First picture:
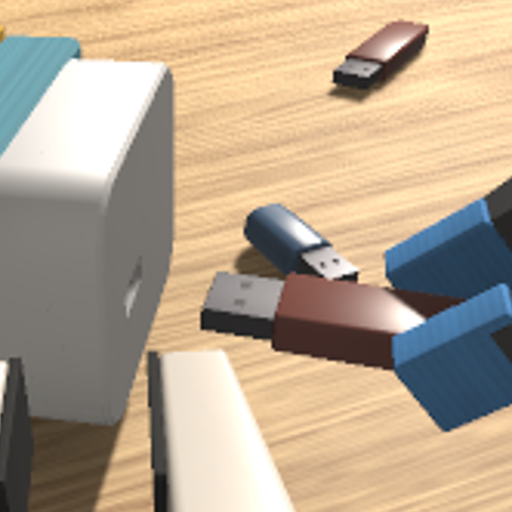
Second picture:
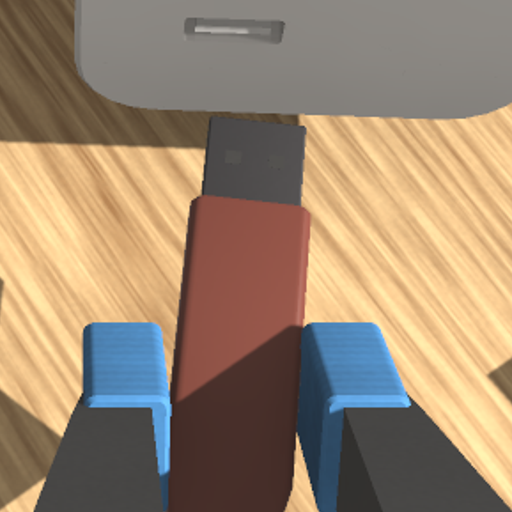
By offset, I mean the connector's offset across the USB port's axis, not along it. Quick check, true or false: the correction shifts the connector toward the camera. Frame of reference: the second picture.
True
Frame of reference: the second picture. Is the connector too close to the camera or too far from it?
Too far
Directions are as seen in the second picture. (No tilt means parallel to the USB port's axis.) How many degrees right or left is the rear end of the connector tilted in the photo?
5° left.
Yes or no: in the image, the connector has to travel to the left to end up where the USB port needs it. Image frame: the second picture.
Yes
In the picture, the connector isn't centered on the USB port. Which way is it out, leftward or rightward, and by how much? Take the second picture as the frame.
Rightward, 3 mm
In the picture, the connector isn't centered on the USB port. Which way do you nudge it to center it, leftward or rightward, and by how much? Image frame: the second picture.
Leftward, 3 mm
